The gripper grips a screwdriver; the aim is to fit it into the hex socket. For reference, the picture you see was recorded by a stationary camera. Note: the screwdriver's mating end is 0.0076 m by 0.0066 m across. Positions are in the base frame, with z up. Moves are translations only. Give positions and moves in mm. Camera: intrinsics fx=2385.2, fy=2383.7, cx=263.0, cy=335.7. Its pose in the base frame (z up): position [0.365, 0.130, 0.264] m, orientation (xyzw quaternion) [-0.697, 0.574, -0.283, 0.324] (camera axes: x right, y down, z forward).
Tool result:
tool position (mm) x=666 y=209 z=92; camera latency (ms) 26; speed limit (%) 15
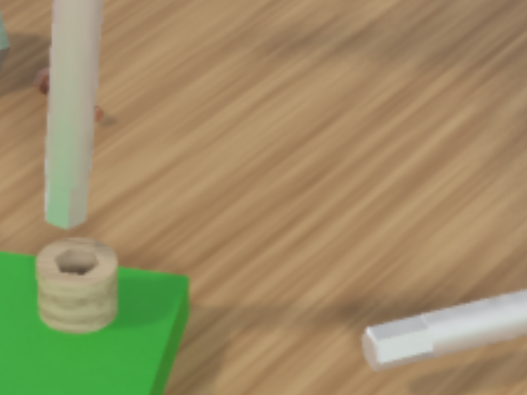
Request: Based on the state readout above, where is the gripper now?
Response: x=666 y=209 z=92

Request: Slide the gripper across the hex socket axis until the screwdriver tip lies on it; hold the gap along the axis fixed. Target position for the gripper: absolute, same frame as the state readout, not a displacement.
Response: x=663 y=207 z=92

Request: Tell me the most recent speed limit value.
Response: 15%
